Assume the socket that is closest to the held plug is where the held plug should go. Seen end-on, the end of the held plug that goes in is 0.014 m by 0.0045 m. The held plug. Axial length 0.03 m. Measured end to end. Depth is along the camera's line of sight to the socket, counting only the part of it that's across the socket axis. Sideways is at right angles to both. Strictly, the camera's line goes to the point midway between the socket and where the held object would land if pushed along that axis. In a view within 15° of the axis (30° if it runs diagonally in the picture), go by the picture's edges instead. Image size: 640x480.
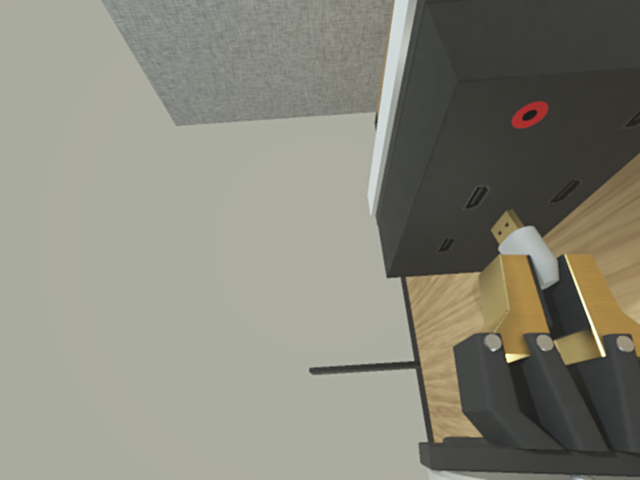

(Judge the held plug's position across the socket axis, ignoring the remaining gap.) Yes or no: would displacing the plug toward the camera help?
Yes

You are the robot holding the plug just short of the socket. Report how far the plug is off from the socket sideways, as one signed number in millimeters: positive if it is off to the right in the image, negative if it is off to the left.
+6.1 mm

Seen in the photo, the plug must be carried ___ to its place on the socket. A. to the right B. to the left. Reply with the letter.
B

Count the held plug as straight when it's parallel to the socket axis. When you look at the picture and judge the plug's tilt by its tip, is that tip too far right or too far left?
The tip is too far left.

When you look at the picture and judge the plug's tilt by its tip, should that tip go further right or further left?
The tip should go further right.

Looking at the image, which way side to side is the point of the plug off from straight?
Left
